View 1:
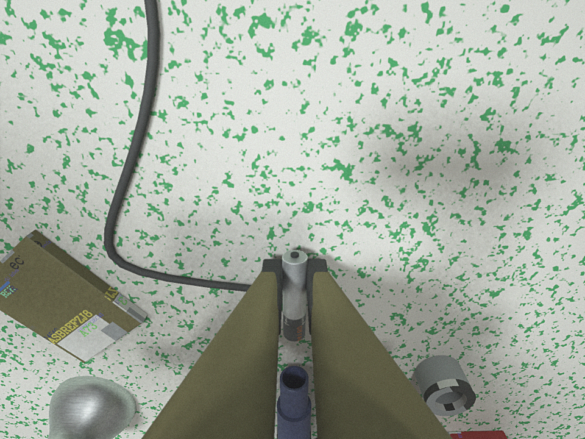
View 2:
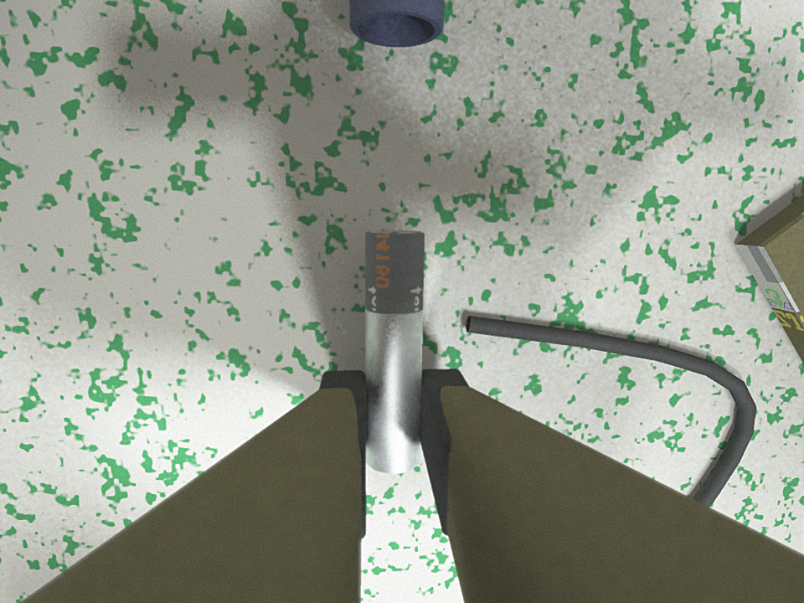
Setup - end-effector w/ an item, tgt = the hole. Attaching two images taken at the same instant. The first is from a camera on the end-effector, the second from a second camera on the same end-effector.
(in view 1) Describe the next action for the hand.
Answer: It's lined up and straight, so push it straight in.
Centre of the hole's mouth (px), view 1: [294, 377]
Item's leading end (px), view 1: [294, 333]
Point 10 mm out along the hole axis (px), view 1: [294, 364]
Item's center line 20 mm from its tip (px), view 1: [294, 301]
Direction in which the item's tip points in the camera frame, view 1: [0.00, 0.88, 0.47]
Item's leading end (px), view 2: [395, 231]
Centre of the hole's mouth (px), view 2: [396, 31]
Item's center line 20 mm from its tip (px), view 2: [393, 340]
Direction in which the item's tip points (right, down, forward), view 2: [0.01, -0.98, -0.19]
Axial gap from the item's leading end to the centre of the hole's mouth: 32.2 mm
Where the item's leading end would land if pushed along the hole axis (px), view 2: [396, 30]
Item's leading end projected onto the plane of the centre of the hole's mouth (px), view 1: [294, 377]
